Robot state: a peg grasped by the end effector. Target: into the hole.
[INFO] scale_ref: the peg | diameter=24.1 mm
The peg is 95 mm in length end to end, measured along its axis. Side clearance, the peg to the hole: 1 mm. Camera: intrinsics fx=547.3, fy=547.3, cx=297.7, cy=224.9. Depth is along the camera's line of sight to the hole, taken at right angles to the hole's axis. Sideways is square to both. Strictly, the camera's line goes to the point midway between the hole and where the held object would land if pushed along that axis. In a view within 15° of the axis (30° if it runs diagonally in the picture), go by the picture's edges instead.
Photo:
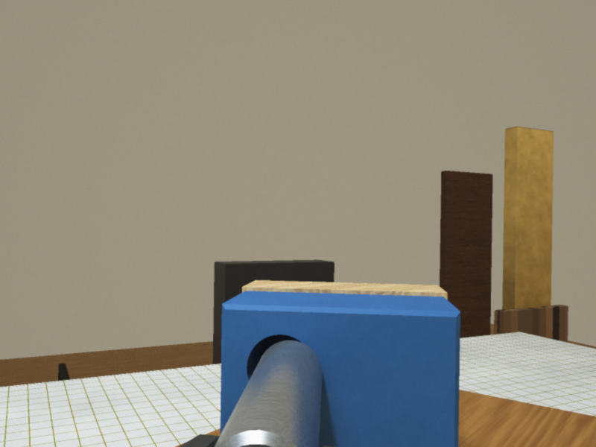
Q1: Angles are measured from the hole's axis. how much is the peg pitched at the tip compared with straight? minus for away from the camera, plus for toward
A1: -2°

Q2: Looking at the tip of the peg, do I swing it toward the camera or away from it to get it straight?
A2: Toward

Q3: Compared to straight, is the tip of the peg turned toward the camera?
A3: No

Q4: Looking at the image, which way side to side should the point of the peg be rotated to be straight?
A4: Right

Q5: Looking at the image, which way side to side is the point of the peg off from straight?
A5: Left

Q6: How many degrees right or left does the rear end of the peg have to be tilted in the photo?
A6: 3° left.

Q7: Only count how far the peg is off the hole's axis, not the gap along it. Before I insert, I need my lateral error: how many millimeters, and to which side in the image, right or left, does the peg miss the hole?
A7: 3.6 mm, right

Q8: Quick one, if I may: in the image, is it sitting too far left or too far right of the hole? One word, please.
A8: right
